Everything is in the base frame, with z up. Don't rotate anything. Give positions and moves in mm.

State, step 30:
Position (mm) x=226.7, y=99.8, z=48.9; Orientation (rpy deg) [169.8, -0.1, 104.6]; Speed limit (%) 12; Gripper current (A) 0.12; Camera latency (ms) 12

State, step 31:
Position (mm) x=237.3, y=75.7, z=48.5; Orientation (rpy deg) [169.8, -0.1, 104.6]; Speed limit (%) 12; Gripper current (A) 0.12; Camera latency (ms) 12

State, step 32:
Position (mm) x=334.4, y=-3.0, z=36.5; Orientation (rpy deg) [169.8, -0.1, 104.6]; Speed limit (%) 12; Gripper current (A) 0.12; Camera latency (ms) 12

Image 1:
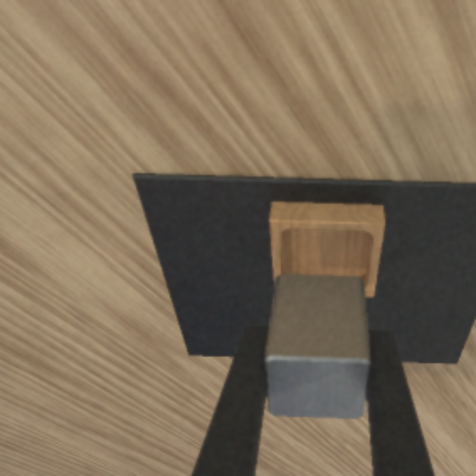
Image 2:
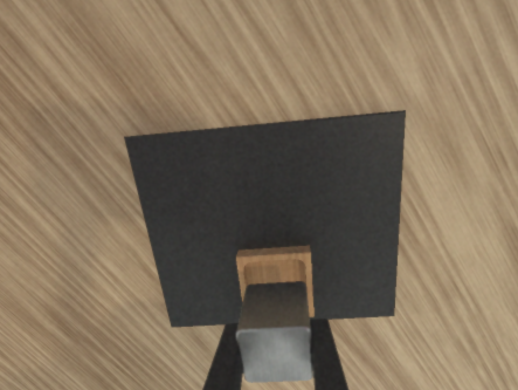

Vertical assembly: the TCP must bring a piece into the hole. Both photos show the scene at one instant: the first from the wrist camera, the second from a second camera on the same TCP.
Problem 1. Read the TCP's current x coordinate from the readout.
334.4

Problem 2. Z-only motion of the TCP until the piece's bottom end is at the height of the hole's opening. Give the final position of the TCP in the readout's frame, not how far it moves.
x=334.4, y=-3.0, z=21.8

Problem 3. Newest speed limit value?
12%

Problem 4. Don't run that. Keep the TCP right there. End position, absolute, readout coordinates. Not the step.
x=334.4, y=-3.0, z=36.5
